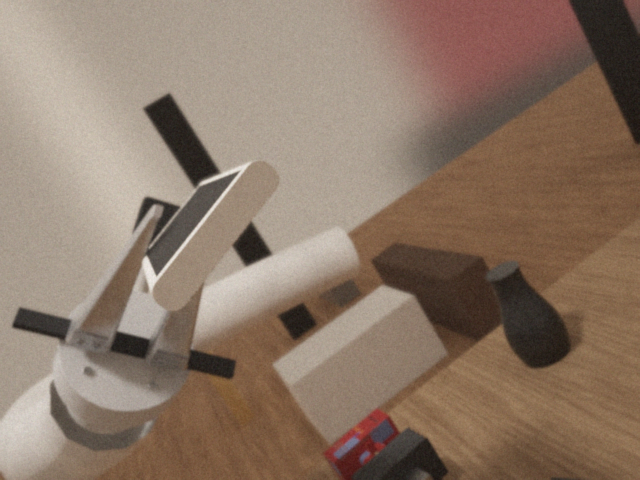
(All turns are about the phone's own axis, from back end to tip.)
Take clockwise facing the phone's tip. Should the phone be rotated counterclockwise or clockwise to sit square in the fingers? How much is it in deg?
counterclockwise, 21°
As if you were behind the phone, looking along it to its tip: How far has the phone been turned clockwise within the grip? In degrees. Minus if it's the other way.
-21
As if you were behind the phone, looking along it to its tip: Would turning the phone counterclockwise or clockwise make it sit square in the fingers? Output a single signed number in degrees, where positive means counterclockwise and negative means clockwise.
-21
